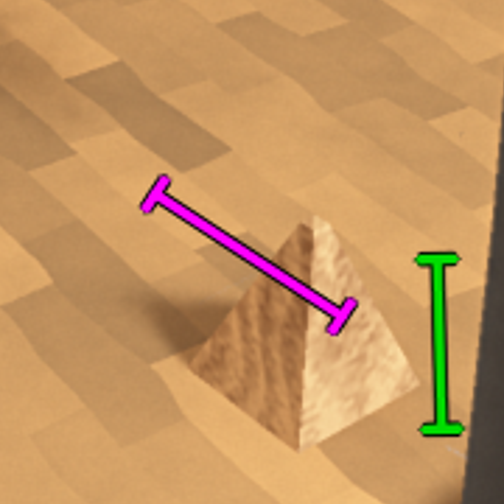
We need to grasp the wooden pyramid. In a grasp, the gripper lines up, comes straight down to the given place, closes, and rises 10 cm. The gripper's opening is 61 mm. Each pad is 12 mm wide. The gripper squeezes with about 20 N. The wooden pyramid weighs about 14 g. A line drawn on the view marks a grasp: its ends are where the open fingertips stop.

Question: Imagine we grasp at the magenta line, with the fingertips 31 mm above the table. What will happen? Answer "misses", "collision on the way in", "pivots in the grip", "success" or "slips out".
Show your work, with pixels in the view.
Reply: Open fingertips: (155, 194) and (342, 316)
Way in: clear.
The fingers overlap it by 12 mm from their tips.
Width at the pads: 13 mm
Once gripped, the pads press on it about 20° from head-on.
Weight: about 14 g
Center of mass: (306, 335), 4 mm horizontally from the middle of where it's gripped
The pads can hold that.
Answer: success
